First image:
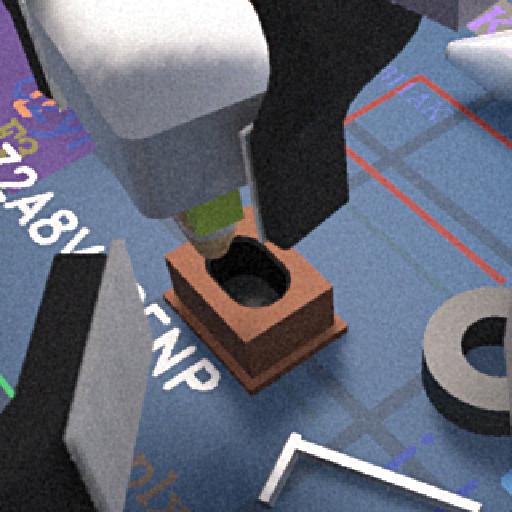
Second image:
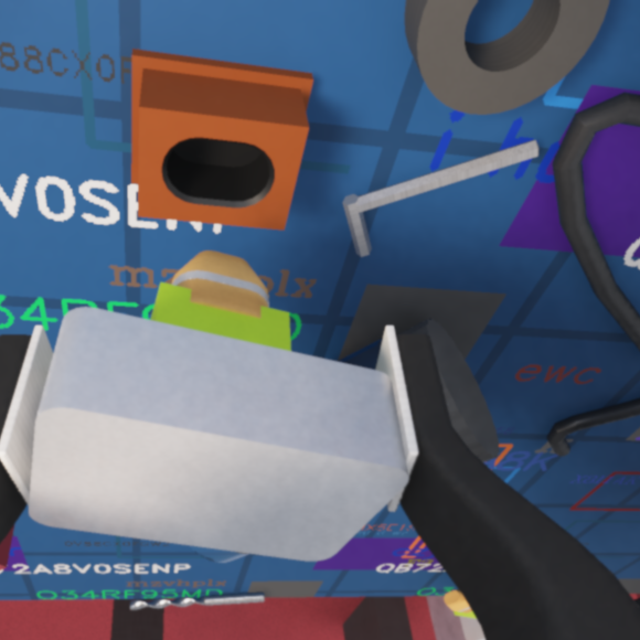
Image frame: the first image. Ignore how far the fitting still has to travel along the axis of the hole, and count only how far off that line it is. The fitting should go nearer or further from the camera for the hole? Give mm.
Further, 4.5 mm.

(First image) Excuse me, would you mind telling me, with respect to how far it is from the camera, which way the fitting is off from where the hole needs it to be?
Too near the camera

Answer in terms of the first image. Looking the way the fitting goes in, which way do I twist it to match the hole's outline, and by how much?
Counterclockwise, 9°

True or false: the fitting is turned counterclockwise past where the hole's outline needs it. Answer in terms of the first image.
False

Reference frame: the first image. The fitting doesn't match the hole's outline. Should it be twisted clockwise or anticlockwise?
anticlockwise

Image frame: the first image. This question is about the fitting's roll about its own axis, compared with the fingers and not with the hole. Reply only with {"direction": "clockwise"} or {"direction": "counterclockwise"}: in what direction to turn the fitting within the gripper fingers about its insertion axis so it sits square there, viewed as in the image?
{"direction": "counterclockwise"}

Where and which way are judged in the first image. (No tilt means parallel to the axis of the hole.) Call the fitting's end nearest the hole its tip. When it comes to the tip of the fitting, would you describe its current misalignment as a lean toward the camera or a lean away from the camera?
Toward

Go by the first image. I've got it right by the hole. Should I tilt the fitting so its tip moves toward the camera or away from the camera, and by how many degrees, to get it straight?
Tip away from the camera, 4°

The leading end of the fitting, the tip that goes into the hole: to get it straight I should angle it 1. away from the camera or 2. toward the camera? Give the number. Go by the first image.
1

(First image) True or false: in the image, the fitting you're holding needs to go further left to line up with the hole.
False

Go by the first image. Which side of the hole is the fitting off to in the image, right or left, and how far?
Left, 6.6 mm

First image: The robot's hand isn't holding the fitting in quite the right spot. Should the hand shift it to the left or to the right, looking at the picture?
It should shift it to the right.
